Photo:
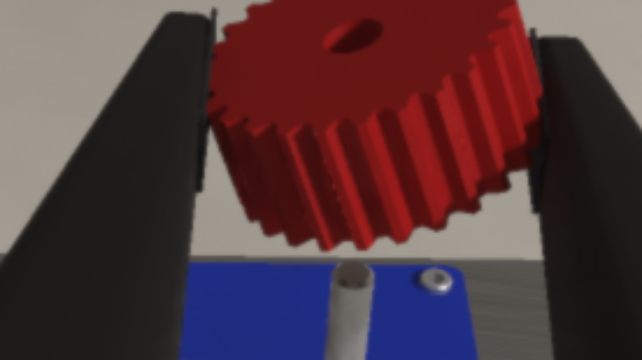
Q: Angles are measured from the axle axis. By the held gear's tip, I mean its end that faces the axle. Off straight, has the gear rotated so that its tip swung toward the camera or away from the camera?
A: Toward the camera

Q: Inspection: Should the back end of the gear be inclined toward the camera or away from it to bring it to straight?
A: The back end should be inclined 3° toward the camera.

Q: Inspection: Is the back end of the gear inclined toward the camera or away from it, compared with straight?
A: The back end is inclined 3° away from the camera.

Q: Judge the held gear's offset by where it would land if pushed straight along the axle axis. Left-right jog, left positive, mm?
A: 3.3 mm

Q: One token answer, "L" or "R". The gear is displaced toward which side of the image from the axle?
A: R

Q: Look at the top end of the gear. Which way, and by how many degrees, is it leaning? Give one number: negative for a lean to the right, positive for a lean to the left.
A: +21°
